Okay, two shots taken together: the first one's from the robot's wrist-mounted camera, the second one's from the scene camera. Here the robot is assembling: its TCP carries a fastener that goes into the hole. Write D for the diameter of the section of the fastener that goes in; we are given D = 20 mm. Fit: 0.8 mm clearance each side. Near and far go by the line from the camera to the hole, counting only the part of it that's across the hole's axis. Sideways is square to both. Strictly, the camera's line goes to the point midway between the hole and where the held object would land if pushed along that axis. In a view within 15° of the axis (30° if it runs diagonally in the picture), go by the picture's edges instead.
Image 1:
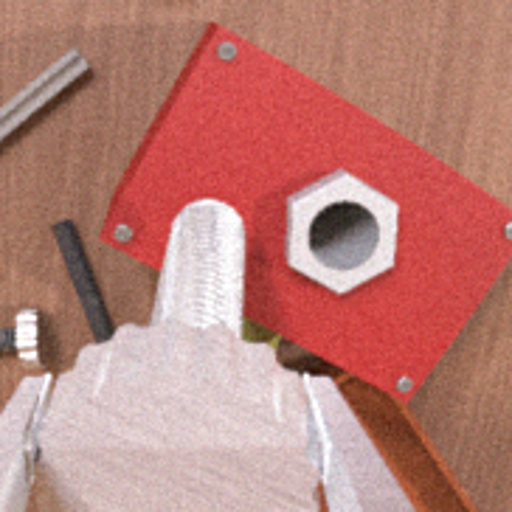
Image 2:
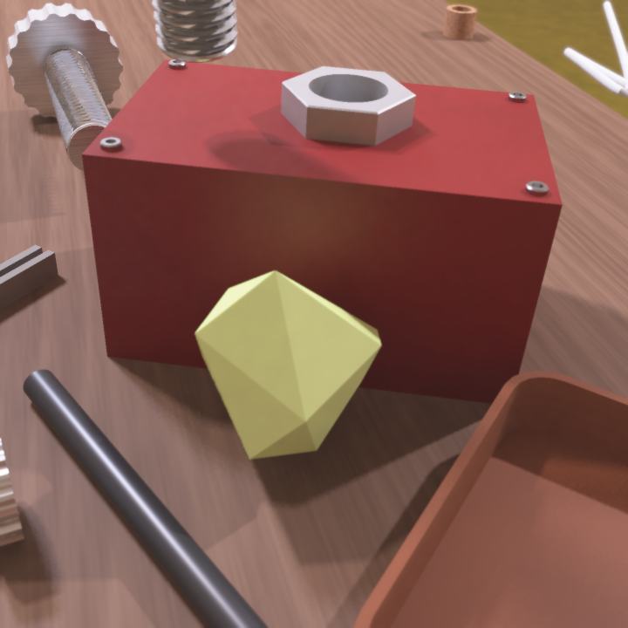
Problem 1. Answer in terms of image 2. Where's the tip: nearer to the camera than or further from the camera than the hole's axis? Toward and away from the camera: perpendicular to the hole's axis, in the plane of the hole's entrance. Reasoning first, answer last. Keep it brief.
Image 2: tip at (198, 45), hole at (348, 87)
Image 1: tip at (208, 232), hole at (344, 236)
Let g be the gap along the axis, d the offset away from image 2's camera, and s the offset to the right in image 2
s ≈ -38.9 mm
In image 2 it looks 7.5 mm out along the axis: 0.94 g + 0.34 d + 0.03 s = 7.5
In image 1 it looks -29.5 mm across the axis (right is positive): 0.83 d + 0.55 s = -29.5
Solving: g = 12.8 mm, d = -9.8 mm
Answer: Nearer
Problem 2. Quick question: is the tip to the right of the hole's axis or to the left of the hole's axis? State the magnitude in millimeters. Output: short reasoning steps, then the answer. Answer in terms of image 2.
Tip at (198, 45), hole at (348, 87)
Gap along the axis ≈ 12.7 mm
Pushed straight in, it lands at (199, 94)
Its miss has a component of 148.4 px to the left
Scale that way ≈ 3.82 px/mm
Offset = 148.4 / 3.82 = 38.8 mm
Answer: Left, 38.8 mm
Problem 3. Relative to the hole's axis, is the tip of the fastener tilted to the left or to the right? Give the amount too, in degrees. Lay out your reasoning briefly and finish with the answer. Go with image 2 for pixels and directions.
Tip at (198, 45)
10 mm back along its center line: (194, 5)
If it were straight, that would be at (196, 3)
The difference has a component of 1.4 px to the left
At about 4.22 px/mm, that's 1.4 / 4.22 = 0.3 mm
Its tail end leans asin(0.3 / 10) = 2° that way, so its tip points to the right
Answer: Right, 2 degrees
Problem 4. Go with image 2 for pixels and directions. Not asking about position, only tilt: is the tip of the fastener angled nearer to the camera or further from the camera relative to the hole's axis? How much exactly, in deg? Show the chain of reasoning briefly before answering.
Tip at (198, 45)
10 mm back along its center line: (194, 5)
If it were straight, that would be at (196, 3)
The difference has a component of 2.0 px nearer to the camera
At about 1.19 px/mm, that's 2.0 / 1.19 = 1.7 mm
Its tail end leans asin(1.7 / 10) = 10° that way, so its tip points further from the camera
Answer: Further, 10 degrees
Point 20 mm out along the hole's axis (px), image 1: (358, 257)
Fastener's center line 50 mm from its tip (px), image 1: (196, 329)
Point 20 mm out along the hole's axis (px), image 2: (354, 10)
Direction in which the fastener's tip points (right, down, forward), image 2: [-0.02, 0.71, 0.71]
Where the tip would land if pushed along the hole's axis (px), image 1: (207, 219)
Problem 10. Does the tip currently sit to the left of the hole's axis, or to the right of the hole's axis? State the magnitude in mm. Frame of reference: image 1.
Left, 34.5 mm
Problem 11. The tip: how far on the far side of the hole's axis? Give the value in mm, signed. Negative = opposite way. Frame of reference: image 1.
-20.2
